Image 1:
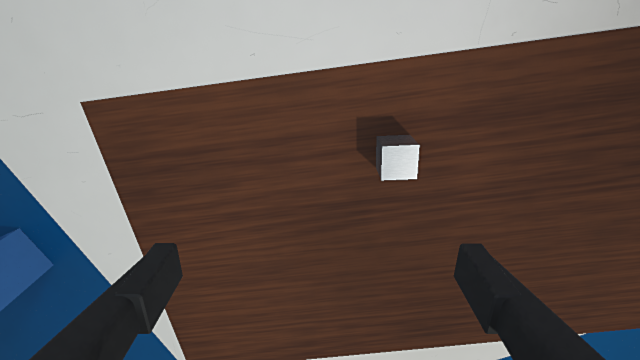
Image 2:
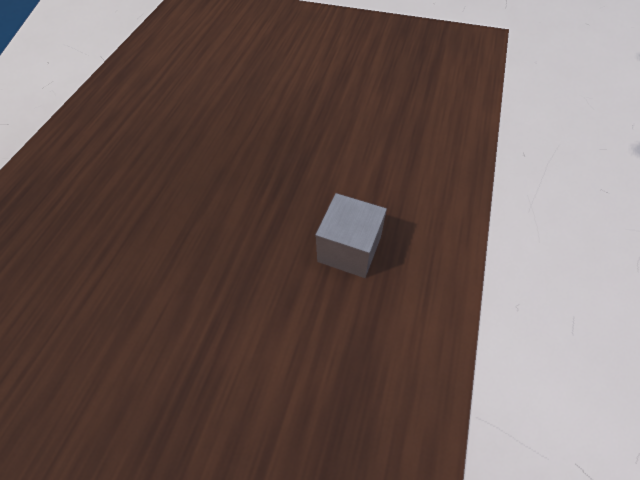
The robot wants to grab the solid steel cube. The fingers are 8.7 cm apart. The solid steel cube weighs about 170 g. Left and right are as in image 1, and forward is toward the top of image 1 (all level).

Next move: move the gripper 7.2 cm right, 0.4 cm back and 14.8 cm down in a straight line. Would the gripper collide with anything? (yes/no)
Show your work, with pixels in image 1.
Path of the gripper's tip: (318, 260) to (418, 139)
Height above the table: 18.4 cm to 3.6 cm
Nothing is in the way.
Answer: no
